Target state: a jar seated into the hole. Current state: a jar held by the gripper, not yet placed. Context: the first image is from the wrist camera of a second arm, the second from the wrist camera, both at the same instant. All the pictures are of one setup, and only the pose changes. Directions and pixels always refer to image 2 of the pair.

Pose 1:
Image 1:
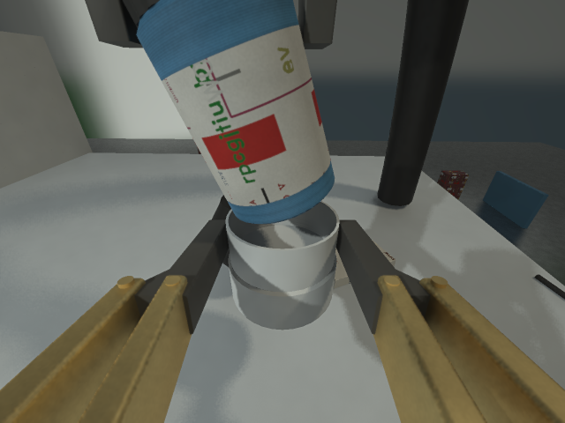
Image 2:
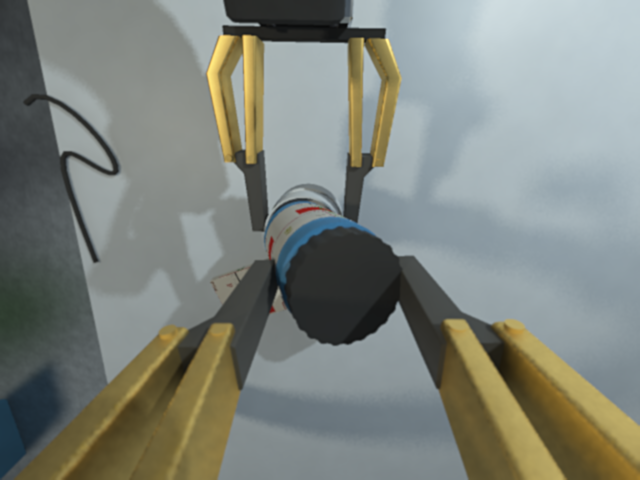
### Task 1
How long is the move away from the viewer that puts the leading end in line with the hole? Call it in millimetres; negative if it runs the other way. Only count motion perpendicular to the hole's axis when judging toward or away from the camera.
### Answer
3.1
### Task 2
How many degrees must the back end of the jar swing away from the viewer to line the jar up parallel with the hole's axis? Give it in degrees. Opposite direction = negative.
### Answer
9.8

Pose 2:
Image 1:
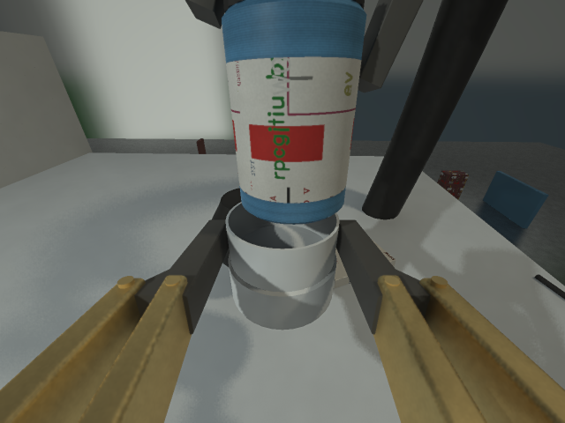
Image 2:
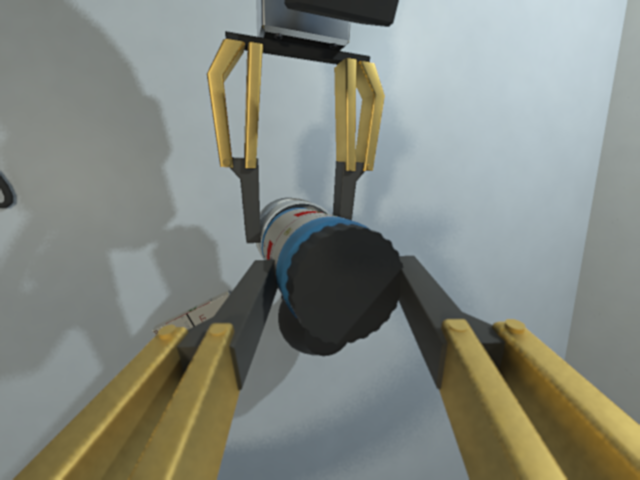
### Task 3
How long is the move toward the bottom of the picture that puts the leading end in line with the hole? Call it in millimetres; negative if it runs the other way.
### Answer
0.5
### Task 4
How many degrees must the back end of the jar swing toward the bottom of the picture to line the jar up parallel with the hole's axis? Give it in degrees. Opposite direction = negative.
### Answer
-0.3

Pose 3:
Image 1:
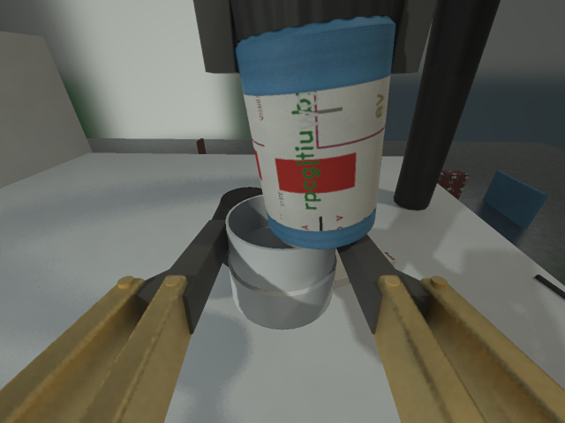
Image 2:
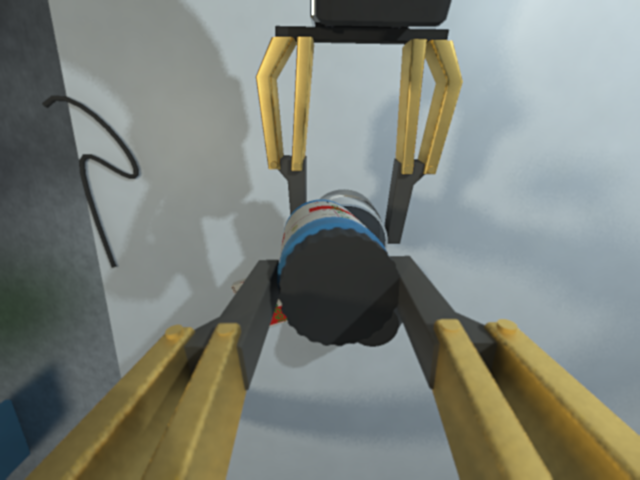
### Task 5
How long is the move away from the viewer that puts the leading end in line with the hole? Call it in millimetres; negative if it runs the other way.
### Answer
8.9
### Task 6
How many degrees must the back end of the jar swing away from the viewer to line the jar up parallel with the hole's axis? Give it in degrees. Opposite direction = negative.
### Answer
3.3

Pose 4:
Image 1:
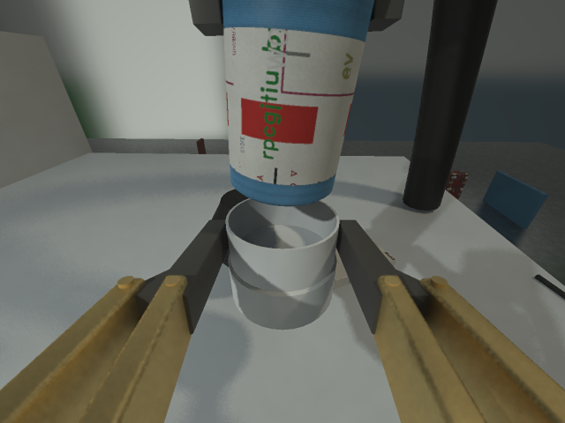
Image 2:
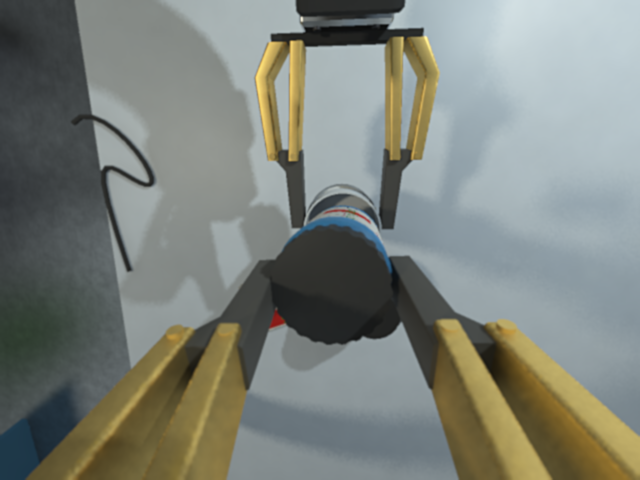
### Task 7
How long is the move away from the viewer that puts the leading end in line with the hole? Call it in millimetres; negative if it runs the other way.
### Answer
-3.4
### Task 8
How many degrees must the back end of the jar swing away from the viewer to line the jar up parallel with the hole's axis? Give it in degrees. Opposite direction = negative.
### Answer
4.5

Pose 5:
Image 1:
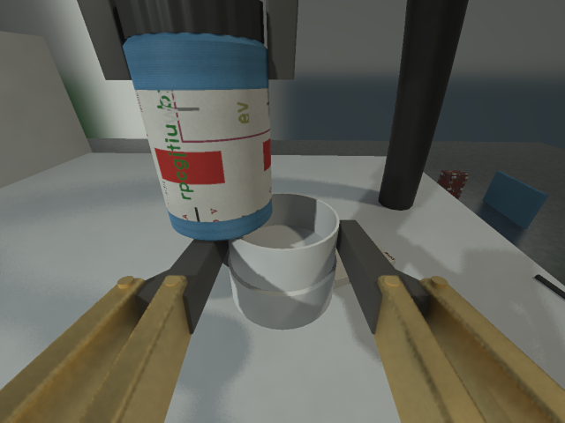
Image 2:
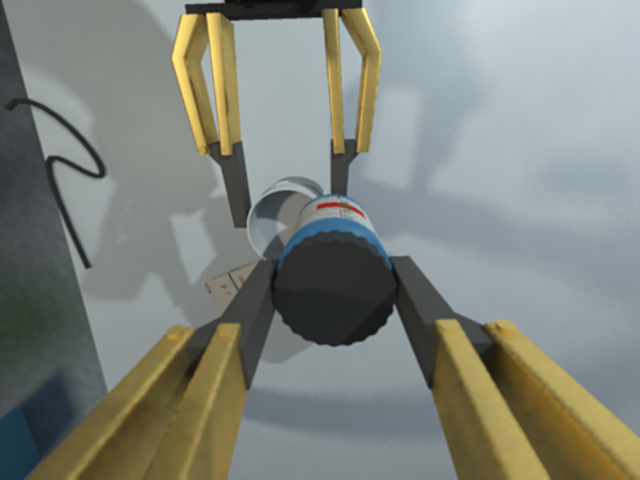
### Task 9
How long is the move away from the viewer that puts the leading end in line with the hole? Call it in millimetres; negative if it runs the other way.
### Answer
7.9
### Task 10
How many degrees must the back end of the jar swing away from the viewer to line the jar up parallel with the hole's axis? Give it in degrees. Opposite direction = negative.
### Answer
0.1

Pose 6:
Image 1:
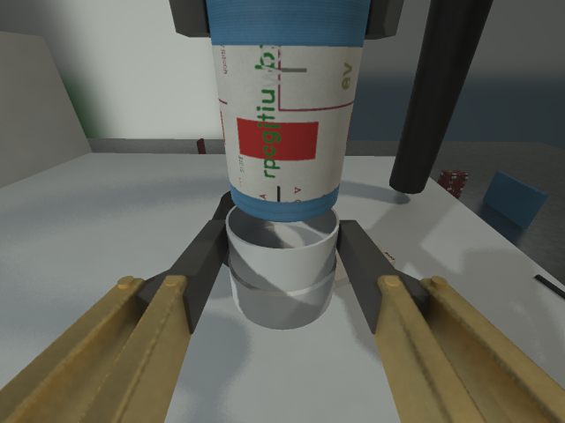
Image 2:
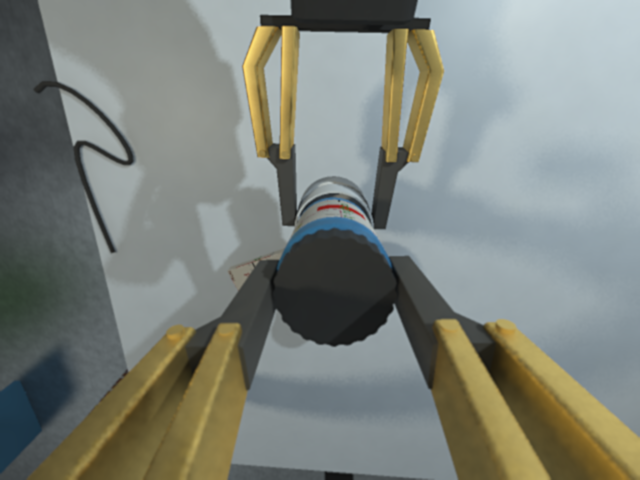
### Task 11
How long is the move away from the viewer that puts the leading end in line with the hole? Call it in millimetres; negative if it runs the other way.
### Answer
2.9
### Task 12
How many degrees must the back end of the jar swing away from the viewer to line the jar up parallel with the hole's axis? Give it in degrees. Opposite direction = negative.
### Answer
5.7
